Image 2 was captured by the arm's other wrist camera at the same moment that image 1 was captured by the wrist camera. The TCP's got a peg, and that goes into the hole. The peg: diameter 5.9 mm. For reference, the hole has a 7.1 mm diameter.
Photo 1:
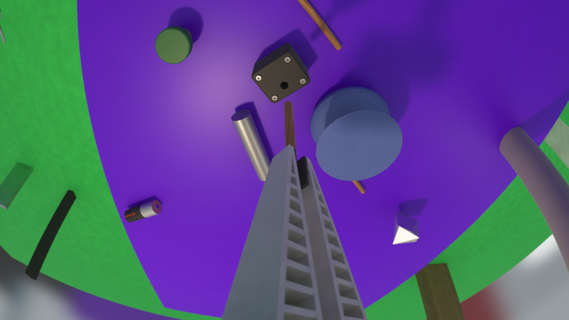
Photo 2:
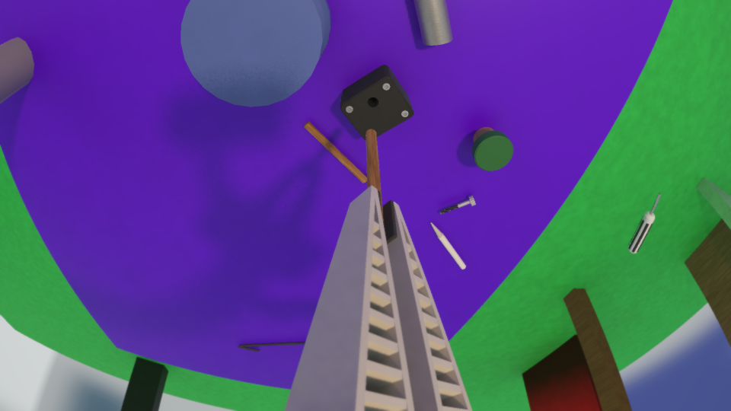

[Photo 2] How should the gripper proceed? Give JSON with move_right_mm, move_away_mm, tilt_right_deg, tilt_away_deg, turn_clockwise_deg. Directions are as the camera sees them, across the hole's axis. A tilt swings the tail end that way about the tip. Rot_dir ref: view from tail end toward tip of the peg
{"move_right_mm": 2.5, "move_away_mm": -2.3, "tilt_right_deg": 0, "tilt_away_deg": 0, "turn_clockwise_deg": 0}
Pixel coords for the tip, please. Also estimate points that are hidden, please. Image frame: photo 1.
(288, 104)
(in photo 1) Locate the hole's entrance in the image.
(284, 85)
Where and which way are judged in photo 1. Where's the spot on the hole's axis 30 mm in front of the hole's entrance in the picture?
(284, 102)
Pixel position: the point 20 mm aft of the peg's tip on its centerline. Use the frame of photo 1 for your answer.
(289, 119)
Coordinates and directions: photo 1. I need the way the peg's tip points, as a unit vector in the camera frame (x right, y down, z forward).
[-0.02, -0.64, 0.76]
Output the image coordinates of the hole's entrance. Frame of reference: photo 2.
(373, 102)
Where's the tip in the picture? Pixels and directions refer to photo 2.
(371, 133)
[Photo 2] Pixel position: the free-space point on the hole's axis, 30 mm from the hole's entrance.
(374, 123)
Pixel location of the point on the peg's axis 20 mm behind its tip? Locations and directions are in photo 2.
(372, 152)
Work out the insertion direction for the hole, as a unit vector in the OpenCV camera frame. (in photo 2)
[-0.02, -0.64, 0.76]
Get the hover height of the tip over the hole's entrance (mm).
36 mm
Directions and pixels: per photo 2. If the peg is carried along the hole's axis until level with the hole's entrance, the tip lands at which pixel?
(369, 105)
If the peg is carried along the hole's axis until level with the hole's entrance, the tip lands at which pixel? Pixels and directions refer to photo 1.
(287, 82)
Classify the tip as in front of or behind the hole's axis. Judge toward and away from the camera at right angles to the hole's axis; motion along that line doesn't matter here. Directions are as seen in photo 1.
in front
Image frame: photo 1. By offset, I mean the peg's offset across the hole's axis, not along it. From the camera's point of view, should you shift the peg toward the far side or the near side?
The far side
